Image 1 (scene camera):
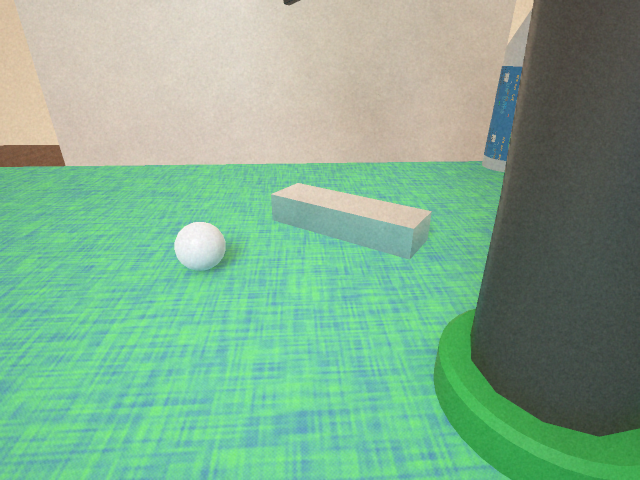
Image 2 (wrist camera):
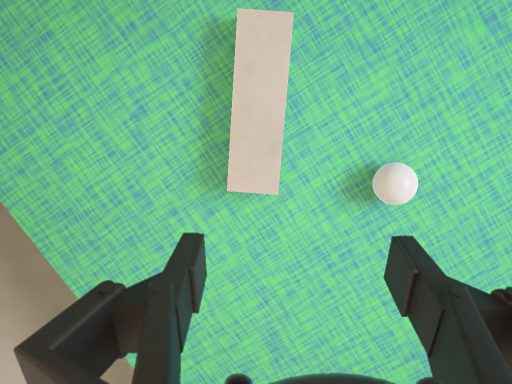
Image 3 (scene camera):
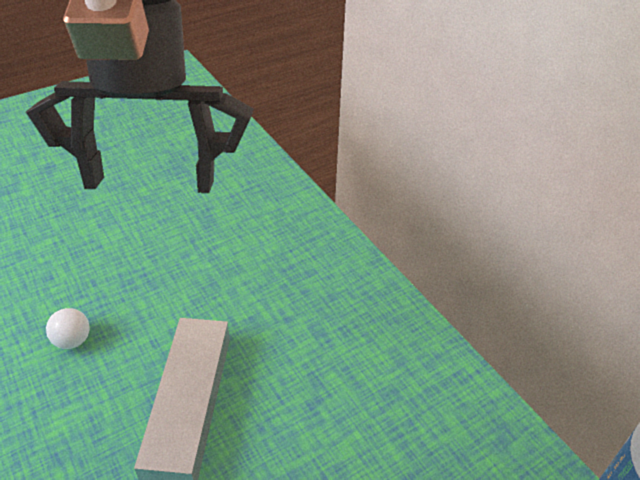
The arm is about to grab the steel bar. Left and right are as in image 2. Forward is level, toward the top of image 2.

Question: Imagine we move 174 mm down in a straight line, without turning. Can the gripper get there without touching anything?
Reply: No.
